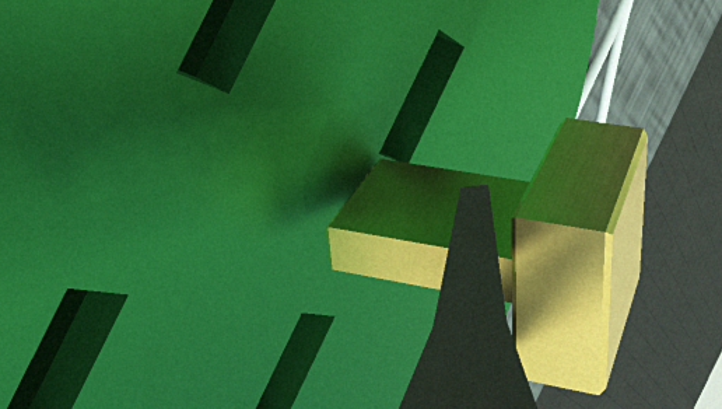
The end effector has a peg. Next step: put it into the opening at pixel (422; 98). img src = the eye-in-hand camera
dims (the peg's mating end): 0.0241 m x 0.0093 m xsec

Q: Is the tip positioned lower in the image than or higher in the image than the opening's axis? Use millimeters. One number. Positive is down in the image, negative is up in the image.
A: 25.7
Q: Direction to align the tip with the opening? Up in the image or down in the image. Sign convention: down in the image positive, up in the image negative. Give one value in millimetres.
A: -25.7
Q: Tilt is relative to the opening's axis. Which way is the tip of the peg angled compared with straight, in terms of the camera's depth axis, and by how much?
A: Toward the camera, 9°
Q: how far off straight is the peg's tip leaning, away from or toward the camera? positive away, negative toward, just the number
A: -9°
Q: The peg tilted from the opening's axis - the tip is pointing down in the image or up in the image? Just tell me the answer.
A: down
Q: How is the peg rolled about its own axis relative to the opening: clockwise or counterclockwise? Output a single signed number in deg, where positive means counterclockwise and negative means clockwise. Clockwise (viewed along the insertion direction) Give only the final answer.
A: -51
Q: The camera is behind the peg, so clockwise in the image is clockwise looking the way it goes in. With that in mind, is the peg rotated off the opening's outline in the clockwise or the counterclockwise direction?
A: It's rotated off in the clockwise direction.
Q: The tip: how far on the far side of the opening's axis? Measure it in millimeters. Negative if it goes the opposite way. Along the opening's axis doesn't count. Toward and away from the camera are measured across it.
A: -11.4
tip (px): [351, 210]
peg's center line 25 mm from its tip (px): [477, 232]
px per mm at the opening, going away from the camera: 2.5
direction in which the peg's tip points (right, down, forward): [-0.96, -0.12, 0.26]
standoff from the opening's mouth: 3.7 mm
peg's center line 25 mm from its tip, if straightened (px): [457, 267]
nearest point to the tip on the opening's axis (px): [437, 105]
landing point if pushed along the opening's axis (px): [336, 202]
